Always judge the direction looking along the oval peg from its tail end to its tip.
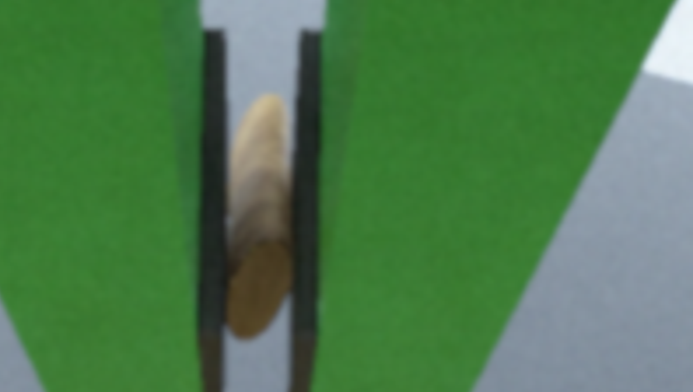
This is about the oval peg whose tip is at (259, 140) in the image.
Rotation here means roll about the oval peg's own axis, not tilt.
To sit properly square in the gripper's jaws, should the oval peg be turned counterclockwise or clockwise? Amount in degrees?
Counterclockwise, 18 degrees
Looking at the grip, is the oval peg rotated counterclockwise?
No
